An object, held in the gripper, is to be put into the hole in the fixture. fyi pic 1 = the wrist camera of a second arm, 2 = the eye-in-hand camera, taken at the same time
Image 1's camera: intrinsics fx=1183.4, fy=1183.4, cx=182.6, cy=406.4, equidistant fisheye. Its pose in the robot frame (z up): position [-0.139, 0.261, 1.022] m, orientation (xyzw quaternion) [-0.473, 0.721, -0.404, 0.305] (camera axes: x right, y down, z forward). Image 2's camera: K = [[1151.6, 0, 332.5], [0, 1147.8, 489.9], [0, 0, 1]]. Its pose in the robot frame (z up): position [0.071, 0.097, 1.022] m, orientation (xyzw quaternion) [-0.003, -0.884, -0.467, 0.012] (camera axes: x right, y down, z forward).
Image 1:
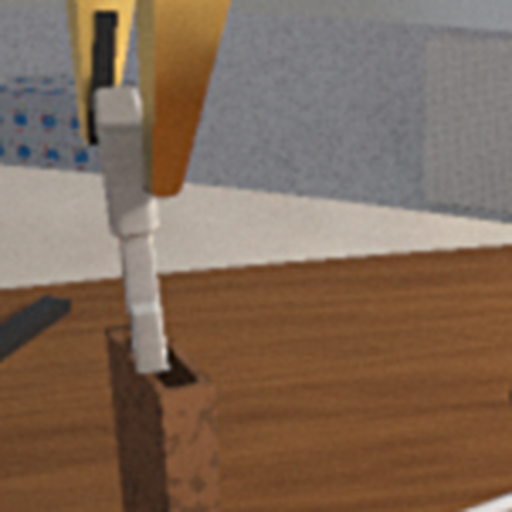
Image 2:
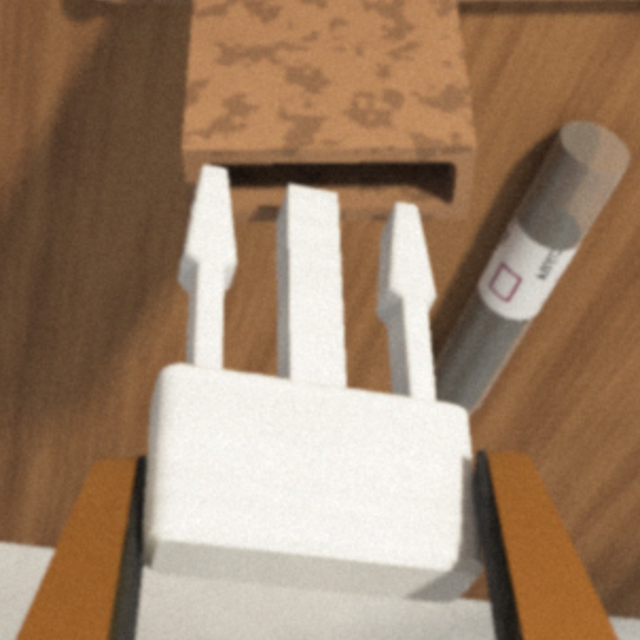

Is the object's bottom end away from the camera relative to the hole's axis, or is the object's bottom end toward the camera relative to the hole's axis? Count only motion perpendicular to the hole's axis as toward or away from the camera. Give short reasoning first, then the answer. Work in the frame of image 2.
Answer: Image 2: leading end at (306, 204), hole at (329, 185)
Image 1: leading end at (147, 341), hole at (157, 354)
Let g be the gap along the axis, d the offset away from image 2's camera, and s the offset to the right in image 2
s ≈ -2.9 mm
In image 2 it looks 2.1 mm out along the axis: 0.65 g + 0.76 d + 0.01 s = 2.1
In image 1 it looks 2.9 mm out along the axis: 0.89 g - 0.15 d - 0.42 s = 2.9
Solving: g = 2.1 mm, d = 1.0 mm
Answer: away
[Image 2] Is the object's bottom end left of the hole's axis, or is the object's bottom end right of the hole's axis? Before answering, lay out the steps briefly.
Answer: Leading end at (306, 204), hole at (329, 185)
Gap along the axis ≈ 2.1 mm
Pushed straight in, it lands at (306, 192)
Its miss has a component of 23.6 px left
Scale that way ≈ 8.21 px/mm
Offset = 23.6 / 8.21 = 2.9 mm
Answer: left
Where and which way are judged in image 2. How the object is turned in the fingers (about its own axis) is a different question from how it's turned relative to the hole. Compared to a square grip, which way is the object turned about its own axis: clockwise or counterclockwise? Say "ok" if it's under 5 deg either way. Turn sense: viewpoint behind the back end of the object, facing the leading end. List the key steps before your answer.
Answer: Across its leading end, its midline runs from (197, 184) to (410, 224)
Square in the fingers, that would run from (196, 206) to (416, 202)
So it's rolled about 16° clockwise
Answer: clockwise
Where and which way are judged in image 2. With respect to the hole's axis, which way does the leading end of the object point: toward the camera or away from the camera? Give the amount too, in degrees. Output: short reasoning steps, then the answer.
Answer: If it were straight, the object would be seen about 42° from end-on
It's seen about 44° from end-on
Its back end leans 44 - 42 = 2° away from the camera, so its leading end points toward the camera
Answer: toward, 2 deg
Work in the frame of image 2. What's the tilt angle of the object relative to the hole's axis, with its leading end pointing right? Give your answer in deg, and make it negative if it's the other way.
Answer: 0
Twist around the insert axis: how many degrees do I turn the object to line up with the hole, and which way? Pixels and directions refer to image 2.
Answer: 16°, counterclockwise
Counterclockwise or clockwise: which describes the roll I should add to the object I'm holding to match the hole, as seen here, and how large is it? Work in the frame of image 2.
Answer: Counterclockwise, 16°.
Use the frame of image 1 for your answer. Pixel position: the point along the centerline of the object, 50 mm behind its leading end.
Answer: (118, 109)
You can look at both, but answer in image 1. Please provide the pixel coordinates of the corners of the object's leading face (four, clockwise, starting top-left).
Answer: (128, 315), (156, 312), (167, 369), (136, 373)
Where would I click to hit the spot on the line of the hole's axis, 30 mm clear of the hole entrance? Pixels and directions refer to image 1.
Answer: (146, 218)
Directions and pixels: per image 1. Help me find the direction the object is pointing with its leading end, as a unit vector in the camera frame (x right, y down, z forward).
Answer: [0.10, 0.86, 0.51]
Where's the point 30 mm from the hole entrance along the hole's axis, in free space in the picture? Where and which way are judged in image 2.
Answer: (335, 375)
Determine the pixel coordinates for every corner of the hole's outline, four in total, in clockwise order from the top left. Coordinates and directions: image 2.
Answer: (200, 163), (458, 160), (452, 206), (206, 210)
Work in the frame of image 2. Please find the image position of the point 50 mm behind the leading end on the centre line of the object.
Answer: (315, 569)
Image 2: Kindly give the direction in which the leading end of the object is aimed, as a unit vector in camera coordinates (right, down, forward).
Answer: [-0.03, -0.85, 0.53]
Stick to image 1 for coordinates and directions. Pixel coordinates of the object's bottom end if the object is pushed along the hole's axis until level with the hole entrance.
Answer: (147, 350)
